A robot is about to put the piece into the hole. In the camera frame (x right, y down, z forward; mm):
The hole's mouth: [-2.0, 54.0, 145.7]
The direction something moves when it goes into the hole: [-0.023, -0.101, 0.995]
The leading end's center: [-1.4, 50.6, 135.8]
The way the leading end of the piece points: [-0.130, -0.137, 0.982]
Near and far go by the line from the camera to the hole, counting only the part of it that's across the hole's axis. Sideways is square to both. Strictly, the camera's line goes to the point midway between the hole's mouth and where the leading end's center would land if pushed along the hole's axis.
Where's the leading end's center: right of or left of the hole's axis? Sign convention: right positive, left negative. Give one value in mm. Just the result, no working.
0.5

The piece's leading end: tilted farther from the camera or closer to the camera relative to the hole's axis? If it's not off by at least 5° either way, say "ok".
ok

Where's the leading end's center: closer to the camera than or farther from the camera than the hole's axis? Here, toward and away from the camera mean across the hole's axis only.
closer

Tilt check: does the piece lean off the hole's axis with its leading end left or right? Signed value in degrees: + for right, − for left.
-6.1
